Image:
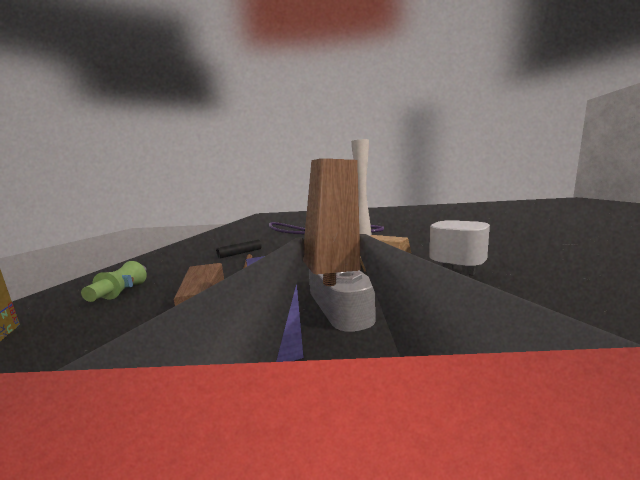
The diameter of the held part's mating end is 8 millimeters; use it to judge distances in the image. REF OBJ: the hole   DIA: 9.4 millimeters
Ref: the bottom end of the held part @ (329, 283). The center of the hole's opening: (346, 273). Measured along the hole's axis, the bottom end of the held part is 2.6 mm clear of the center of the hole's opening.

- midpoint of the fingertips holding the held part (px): (330, 244)
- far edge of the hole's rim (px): (345, 271)
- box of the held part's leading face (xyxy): [322, 281, 336, 286]
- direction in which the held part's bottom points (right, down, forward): [-0.02, 0.97, 0.23]
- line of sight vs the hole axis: 70 degrees
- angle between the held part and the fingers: 90 degrees
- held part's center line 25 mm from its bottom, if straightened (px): (326, 241)
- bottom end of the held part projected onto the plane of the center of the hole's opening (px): (329, 288)
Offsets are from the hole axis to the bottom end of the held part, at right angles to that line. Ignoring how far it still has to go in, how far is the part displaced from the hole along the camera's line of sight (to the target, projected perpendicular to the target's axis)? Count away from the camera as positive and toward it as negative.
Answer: -23 mm
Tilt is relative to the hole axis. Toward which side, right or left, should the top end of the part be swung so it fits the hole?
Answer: left
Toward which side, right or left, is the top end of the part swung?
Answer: right
